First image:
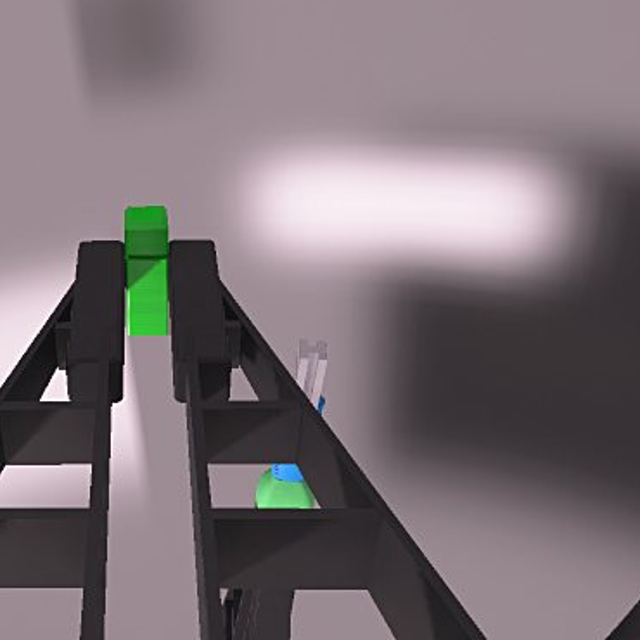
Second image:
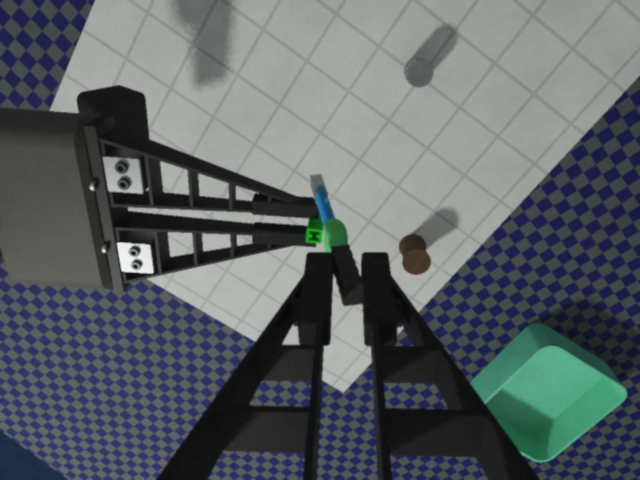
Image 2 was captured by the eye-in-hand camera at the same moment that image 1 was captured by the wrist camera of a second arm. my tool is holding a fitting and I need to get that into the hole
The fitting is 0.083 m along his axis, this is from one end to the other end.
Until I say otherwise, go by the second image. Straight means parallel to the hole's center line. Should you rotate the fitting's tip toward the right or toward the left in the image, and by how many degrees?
Toward the right, 12°
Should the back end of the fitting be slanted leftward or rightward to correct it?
It should be slanted leftward.
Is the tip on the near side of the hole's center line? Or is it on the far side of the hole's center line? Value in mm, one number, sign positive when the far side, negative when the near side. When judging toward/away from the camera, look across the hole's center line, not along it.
-32
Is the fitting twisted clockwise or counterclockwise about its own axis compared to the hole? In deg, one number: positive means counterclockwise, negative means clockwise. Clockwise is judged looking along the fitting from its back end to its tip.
7
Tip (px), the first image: [313, 349]
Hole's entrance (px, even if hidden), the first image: [147, 323]
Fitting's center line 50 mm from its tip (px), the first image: [286, 489]
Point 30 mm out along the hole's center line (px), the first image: [149, 439]
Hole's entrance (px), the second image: [314, 236]
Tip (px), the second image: [315, 179]
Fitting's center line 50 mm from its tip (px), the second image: [334, 237]
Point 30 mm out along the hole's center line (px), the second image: [309, 270]
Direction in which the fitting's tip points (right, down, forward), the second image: [-0.14, -0.51, 0.85]
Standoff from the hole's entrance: 6 mm
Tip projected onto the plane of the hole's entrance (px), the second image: [316, 174]
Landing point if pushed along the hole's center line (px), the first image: [315, 324]
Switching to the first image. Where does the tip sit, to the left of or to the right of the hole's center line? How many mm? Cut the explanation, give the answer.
Right, 32 mm
